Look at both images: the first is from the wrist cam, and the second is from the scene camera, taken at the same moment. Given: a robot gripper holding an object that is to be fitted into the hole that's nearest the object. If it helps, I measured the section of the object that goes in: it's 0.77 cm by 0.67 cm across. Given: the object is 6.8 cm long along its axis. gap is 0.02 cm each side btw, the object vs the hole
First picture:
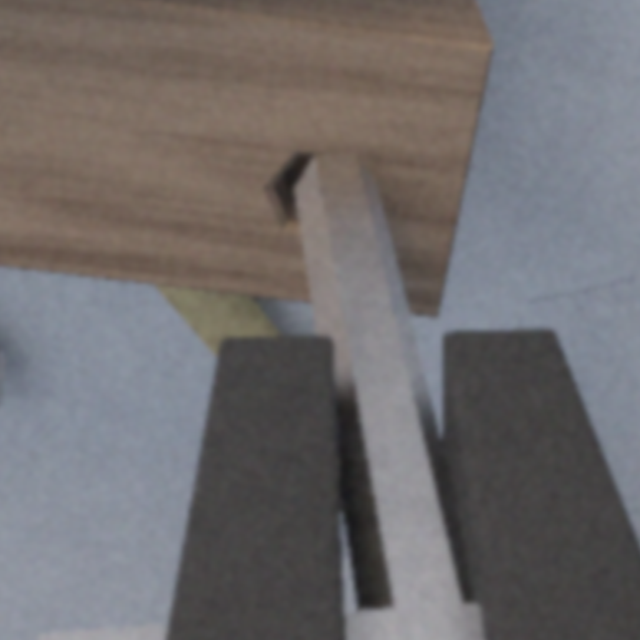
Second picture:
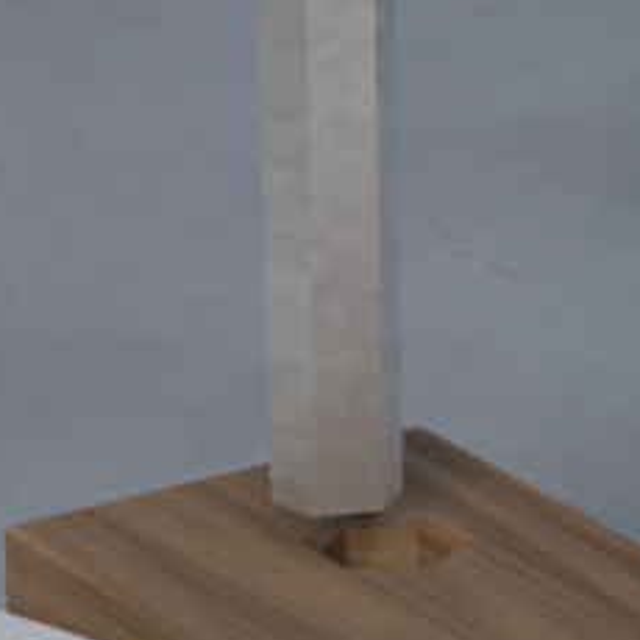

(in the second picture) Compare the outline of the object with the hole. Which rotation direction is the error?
Counterclockwise
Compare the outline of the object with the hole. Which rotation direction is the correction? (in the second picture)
Clockwise
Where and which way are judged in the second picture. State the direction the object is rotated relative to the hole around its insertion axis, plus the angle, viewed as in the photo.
counterclockwise, 10°
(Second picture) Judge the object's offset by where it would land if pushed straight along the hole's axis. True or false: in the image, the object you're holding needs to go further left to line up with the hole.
False
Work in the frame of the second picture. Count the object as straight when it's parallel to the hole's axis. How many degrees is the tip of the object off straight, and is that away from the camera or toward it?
3°, toward the camera
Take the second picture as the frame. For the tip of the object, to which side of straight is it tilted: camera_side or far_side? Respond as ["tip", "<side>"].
["tip", "camera_side"]
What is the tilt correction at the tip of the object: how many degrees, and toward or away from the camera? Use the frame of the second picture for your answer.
3° away from the camera
